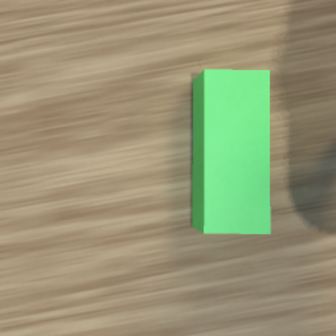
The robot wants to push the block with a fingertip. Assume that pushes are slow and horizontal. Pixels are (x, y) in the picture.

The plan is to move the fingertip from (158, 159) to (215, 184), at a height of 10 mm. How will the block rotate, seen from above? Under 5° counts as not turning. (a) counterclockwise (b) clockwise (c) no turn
a
